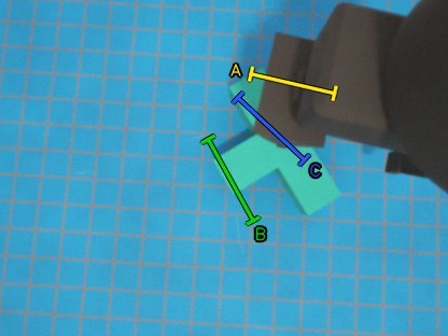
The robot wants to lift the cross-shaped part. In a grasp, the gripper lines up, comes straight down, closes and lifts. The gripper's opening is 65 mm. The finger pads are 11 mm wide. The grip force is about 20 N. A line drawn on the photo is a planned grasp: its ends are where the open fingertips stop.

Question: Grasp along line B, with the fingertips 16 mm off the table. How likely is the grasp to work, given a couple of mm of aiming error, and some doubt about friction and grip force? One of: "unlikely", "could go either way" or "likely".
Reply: likely
